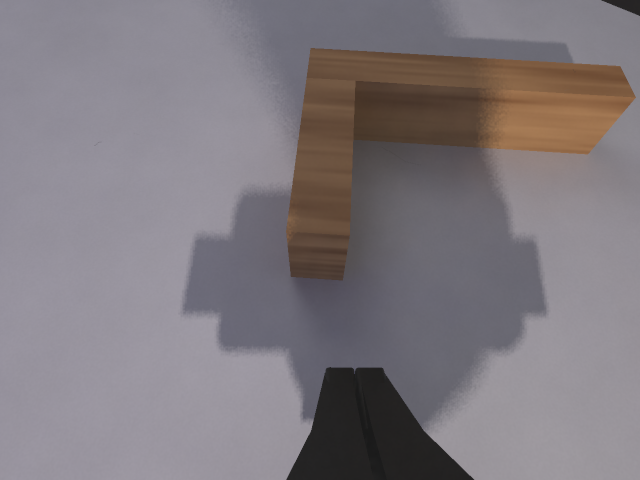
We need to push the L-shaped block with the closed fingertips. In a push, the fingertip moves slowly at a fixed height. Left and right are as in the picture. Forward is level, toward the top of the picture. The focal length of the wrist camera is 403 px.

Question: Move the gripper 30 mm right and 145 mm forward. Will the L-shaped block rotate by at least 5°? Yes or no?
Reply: Yes

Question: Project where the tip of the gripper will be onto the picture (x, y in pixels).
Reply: [408, 40]

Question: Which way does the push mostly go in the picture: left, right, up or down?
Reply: up

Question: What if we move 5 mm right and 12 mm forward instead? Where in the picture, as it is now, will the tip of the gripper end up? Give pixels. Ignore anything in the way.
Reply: [370, 344]
